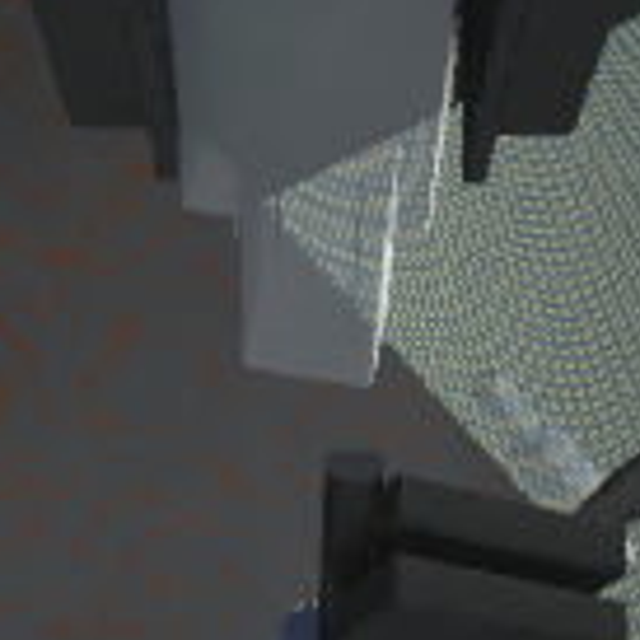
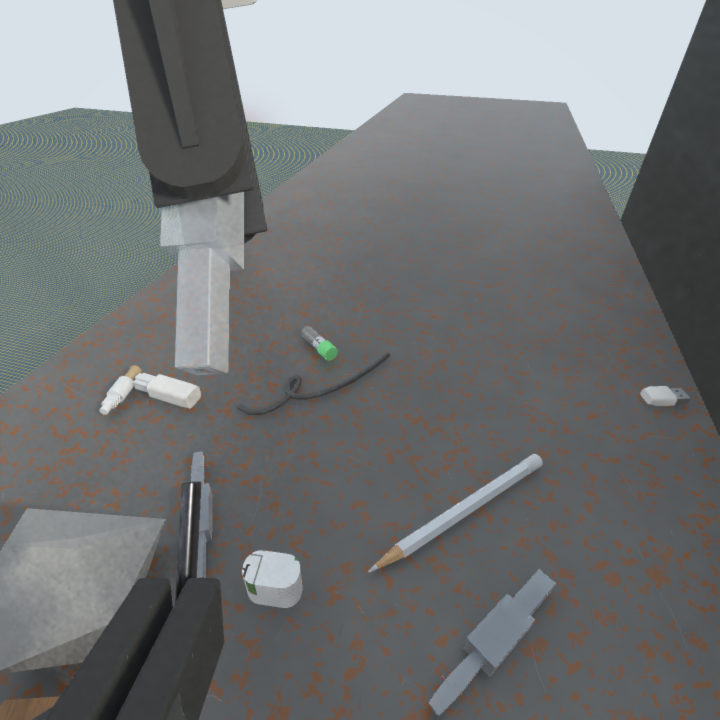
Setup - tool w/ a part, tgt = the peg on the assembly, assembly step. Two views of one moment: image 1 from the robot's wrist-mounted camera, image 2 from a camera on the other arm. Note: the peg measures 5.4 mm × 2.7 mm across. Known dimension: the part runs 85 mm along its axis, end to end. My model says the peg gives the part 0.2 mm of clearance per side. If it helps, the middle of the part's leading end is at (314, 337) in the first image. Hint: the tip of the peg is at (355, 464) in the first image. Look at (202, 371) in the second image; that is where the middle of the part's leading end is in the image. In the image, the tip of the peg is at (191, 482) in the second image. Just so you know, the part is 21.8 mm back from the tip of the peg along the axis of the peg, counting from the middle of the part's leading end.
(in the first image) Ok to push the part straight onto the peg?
No. Roll the part 9 deg counterclockwise, as seen from its back end. Move the part 4 mm right. Then slide it straight on.
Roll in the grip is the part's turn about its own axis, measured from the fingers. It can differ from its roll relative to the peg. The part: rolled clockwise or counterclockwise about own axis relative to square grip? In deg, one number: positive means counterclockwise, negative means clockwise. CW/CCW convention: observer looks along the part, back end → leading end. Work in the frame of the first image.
-9
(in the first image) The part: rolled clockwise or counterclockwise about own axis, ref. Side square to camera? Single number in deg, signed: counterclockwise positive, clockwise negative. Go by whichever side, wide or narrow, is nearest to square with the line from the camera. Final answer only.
-9
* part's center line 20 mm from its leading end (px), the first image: (319, 192)
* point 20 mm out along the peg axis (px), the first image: (363, 349)
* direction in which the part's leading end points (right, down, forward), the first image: [0.07, 0.59, 0.80]
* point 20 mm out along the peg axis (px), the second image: (197, 377)
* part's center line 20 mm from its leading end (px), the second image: (204, 278)
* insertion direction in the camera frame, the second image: [0.01, 0.98, -0.20]
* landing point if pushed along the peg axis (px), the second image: (197, 481)
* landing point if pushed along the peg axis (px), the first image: (311, 464)
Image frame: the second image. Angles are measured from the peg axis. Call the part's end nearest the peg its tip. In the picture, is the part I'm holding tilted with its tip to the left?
No
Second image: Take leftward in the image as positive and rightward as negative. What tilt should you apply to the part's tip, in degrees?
2°
